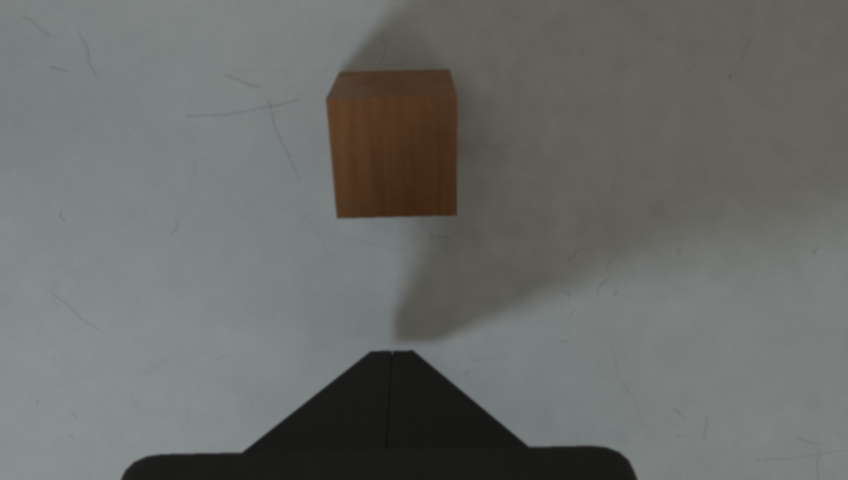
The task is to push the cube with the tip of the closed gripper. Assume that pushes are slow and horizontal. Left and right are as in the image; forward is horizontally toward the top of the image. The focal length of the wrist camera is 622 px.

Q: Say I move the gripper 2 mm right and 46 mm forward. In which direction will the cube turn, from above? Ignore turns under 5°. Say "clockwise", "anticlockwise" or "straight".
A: straight

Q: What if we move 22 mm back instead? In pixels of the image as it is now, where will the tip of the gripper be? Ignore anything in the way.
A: (394, 434)

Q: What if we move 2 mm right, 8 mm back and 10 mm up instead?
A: (400, 418)
